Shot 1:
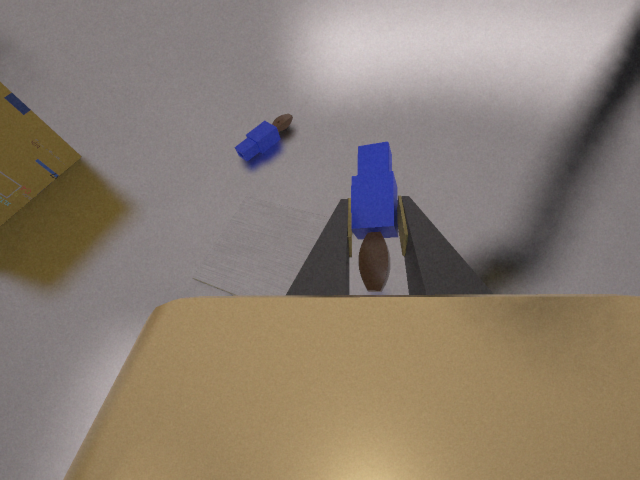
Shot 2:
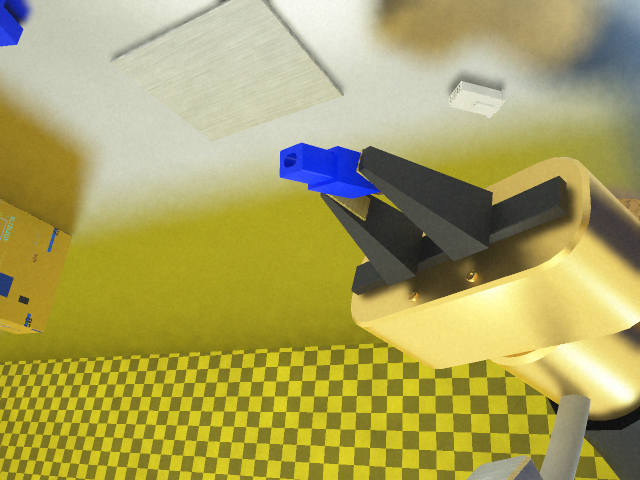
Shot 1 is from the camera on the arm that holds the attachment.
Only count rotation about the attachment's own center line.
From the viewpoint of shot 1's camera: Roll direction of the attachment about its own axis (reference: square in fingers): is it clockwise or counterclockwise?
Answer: counterclockwise
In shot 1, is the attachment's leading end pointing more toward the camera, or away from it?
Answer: away
